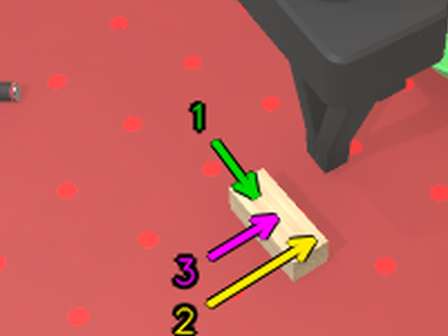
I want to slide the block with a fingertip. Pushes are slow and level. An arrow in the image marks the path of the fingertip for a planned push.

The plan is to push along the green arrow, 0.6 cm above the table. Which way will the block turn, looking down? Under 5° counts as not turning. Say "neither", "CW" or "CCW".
neither
